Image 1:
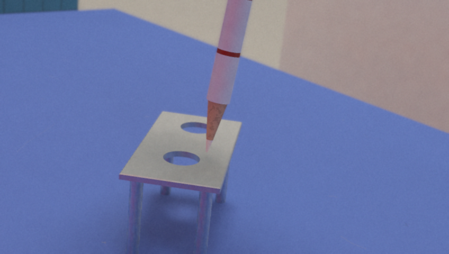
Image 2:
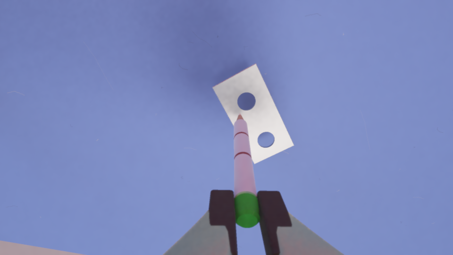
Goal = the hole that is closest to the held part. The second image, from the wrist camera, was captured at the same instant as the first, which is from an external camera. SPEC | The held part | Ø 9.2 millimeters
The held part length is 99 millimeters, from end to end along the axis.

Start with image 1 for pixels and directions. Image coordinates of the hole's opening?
(181,158)
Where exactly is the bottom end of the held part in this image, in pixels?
(206,152)
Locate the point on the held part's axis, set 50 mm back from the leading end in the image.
(234,27)
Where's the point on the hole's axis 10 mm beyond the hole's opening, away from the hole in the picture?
(183,134)
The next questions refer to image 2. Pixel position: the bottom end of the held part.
(239,113)
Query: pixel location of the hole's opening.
(246,101)
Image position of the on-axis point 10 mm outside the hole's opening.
(247,104)
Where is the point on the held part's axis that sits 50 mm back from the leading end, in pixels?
(242,147)
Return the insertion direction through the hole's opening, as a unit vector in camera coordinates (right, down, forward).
[-0.01, -0.31, 0.95]
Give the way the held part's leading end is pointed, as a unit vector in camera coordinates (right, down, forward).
[0.03, -0.45, 0.89]
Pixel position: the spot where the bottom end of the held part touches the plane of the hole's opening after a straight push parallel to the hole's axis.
(239,113)
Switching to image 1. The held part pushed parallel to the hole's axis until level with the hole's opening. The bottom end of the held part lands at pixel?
(206,156)
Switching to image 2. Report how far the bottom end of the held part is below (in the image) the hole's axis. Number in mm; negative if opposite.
9.1
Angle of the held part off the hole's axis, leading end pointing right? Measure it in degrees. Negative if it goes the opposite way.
2.1
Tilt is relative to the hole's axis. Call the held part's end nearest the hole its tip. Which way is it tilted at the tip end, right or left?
right
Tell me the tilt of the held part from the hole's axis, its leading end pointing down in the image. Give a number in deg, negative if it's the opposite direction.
-8.2
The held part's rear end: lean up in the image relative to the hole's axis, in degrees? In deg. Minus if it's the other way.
-8.2
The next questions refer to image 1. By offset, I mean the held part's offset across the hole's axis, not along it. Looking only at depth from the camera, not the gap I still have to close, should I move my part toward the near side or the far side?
Toward the near side.
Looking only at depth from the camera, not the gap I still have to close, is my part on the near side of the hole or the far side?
It's on the far side.
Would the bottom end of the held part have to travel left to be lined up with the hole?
Yes
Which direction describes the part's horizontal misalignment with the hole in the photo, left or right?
Right
